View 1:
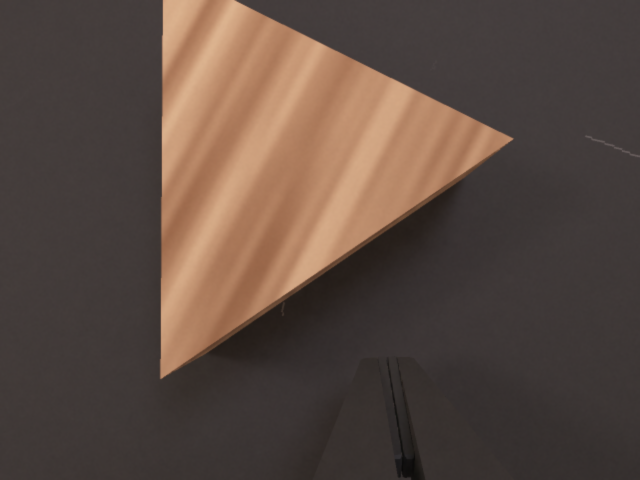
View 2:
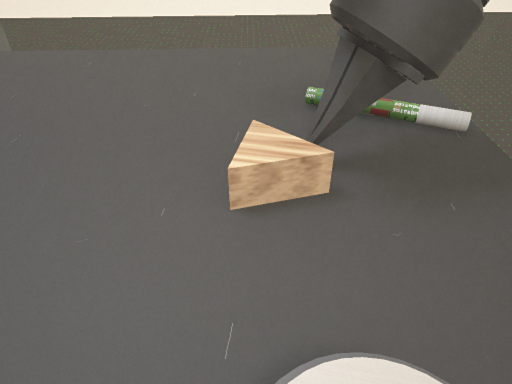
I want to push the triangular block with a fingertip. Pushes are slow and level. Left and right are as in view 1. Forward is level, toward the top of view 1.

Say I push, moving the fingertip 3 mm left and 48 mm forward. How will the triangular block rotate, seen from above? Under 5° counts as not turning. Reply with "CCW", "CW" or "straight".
CCW
